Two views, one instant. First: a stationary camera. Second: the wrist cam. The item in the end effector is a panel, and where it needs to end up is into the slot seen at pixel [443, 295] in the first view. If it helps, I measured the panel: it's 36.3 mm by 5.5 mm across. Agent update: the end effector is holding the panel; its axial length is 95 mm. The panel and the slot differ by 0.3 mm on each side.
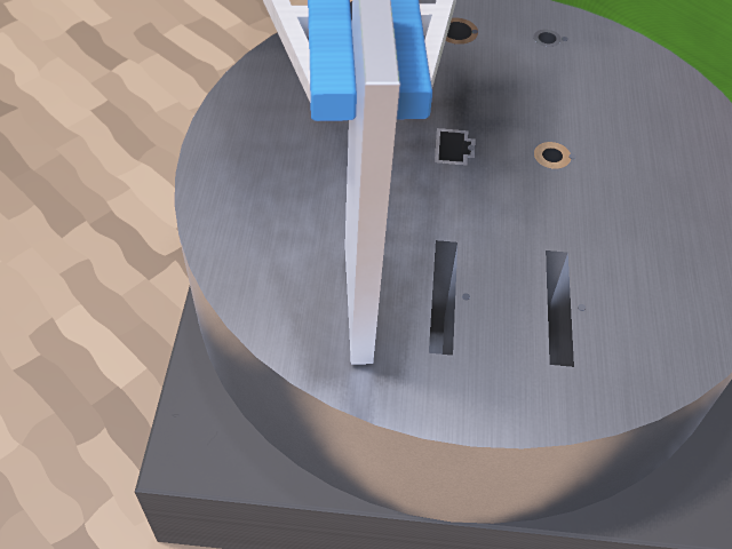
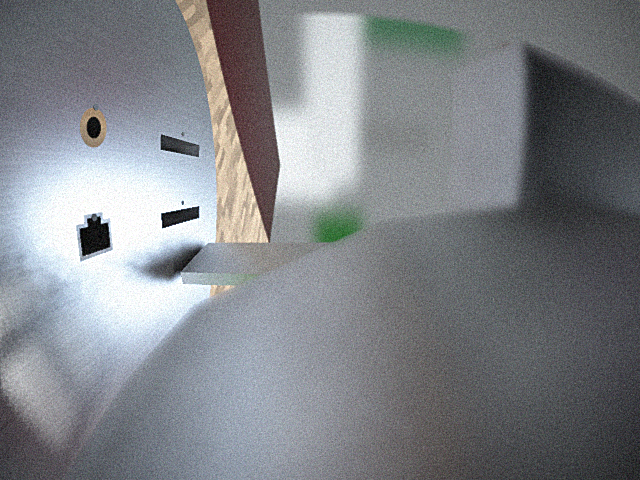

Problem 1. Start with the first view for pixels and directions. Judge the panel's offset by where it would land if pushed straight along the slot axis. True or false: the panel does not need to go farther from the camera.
False
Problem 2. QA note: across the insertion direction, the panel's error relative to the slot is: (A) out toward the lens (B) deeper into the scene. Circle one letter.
A
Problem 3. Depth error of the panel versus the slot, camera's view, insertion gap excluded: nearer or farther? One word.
nearer
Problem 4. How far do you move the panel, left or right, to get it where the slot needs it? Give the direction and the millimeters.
22 mm right
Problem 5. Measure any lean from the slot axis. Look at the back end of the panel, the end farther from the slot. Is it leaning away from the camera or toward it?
Toward it
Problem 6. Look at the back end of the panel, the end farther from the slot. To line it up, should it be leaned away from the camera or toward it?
Away
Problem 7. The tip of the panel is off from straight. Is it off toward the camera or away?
away
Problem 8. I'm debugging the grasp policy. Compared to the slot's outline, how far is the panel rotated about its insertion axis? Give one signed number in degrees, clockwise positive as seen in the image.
-9°
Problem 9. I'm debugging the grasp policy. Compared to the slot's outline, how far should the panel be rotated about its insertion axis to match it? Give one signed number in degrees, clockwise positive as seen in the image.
9°
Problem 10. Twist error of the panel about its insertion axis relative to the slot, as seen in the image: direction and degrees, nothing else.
counterclockwise 9°
